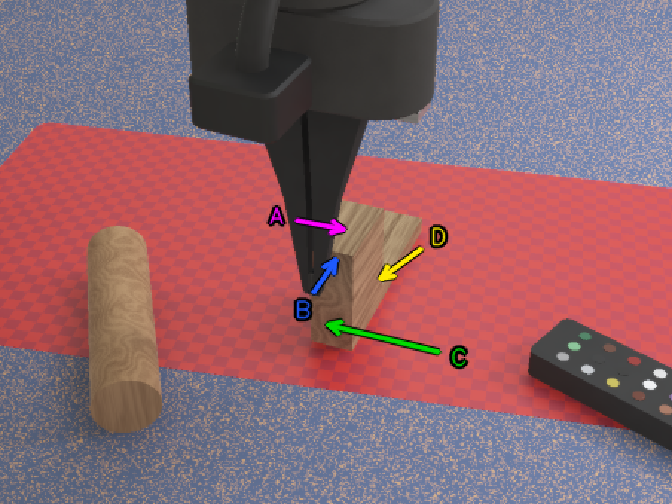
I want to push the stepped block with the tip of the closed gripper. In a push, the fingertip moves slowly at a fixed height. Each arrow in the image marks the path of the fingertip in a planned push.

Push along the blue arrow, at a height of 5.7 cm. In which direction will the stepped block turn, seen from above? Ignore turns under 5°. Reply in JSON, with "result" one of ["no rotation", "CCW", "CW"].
{"result": "no rotation"}
